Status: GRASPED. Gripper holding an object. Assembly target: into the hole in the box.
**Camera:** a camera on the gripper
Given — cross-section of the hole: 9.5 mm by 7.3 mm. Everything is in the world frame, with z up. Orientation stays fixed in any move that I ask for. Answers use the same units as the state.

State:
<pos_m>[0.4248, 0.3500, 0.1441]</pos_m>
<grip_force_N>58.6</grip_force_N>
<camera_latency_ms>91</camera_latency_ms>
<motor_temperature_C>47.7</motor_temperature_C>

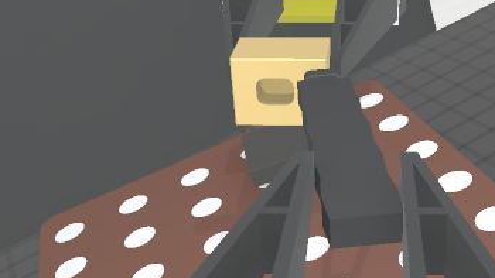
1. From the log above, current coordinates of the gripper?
[0.4248, 0.3500, 0.1441]
